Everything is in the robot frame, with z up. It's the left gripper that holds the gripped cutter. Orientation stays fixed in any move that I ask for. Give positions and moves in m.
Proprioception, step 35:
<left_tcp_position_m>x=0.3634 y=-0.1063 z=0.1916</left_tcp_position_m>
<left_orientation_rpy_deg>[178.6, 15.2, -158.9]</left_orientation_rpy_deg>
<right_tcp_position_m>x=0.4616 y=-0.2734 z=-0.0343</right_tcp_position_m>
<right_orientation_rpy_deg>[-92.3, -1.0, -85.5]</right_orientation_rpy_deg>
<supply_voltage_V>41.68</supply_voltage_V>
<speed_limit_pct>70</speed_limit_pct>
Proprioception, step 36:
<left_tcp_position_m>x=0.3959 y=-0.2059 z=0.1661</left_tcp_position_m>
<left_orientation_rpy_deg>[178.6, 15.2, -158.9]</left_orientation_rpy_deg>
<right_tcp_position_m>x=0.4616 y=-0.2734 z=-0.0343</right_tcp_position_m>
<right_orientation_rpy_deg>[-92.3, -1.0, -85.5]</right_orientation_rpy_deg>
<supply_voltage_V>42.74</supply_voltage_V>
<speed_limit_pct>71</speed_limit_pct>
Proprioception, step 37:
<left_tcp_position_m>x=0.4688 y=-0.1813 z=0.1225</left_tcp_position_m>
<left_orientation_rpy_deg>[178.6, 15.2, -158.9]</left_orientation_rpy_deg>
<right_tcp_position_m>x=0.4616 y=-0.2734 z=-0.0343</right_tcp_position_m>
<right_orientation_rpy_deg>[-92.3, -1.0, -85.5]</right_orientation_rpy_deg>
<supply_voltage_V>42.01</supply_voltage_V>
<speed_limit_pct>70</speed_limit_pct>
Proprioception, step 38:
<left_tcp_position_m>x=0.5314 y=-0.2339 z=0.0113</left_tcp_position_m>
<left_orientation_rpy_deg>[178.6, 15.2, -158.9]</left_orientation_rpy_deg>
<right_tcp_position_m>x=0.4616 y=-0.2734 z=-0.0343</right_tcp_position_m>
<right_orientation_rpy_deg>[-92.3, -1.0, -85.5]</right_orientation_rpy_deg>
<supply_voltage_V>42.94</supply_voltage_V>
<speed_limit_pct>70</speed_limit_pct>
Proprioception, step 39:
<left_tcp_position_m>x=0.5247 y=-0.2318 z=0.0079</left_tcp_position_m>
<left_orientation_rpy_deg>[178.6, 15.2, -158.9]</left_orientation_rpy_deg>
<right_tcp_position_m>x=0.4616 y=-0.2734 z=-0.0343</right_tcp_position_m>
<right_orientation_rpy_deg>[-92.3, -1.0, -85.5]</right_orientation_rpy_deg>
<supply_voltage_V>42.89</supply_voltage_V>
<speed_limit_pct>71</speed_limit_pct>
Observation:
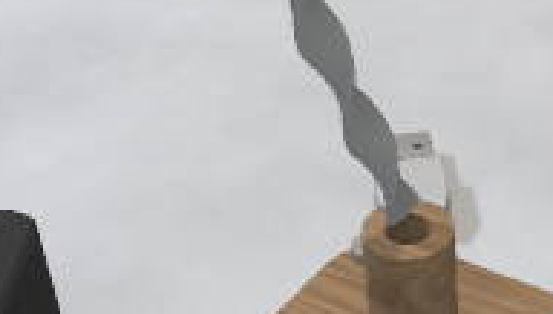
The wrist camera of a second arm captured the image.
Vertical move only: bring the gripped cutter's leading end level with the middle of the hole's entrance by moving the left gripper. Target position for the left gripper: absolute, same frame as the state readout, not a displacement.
x=0.5247 y=-0.2318 z=0.0051
